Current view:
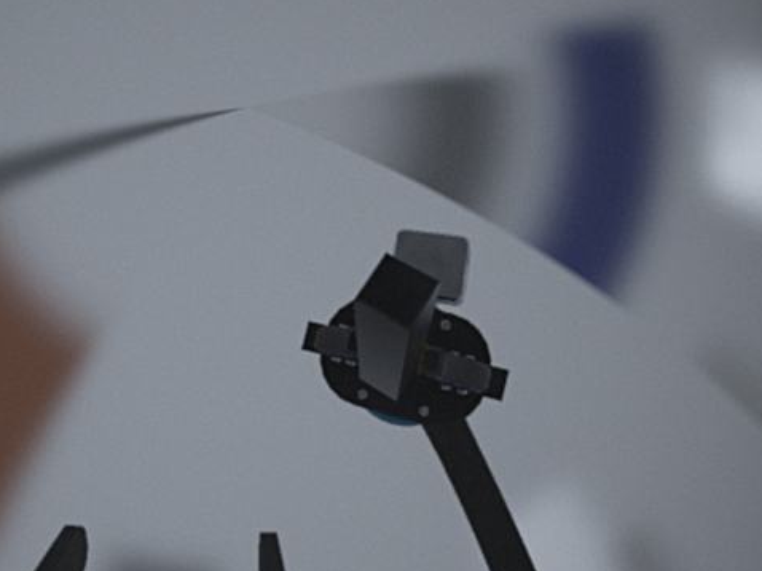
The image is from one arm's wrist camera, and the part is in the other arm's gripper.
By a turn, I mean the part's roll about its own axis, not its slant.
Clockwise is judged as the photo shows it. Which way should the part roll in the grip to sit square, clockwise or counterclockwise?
counterclockwise

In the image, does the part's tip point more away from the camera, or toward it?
toward

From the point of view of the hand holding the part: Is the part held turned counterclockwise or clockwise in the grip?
counterclockwise

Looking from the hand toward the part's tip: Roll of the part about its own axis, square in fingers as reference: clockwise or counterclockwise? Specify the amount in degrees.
17° counterclockwise
